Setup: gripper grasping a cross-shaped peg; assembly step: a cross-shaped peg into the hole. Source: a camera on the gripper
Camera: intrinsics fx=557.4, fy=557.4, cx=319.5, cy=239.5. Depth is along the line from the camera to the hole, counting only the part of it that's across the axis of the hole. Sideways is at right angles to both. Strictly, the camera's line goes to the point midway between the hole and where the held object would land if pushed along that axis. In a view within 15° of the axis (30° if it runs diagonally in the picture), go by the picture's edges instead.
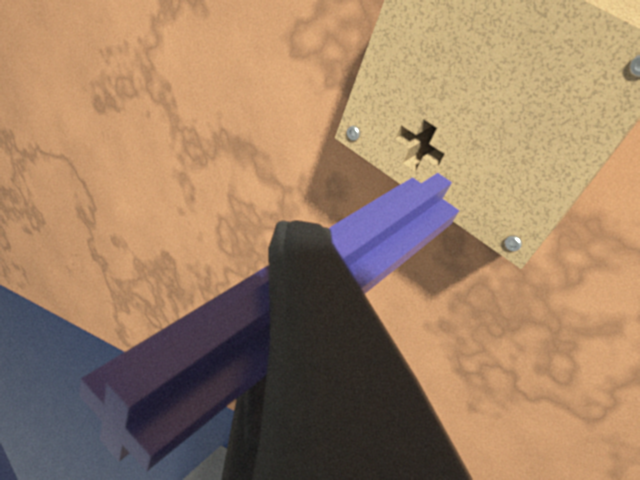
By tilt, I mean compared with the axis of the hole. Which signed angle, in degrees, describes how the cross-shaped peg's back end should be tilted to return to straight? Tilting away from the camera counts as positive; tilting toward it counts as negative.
+1.7°
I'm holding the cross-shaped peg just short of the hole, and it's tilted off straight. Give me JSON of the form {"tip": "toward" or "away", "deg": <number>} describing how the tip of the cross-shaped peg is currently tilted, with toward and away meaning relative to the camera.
{"tip": "away", "deg": 1.7}
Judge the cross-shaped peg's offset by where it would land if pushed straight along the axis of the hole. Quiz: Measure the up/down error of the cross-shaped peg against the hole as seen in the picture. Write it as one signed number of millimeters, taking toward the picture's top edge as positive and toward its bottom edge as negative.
-14 mm
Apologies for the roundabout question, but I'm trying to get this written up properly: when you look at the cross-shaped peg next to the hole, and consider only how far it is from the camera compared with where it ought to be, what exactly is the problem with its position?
It's too close to the camera
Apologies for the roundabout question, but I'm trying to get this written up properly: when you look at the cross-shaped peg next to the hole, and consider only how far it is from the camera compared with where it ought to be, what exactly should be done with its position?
Move it farther from the camera
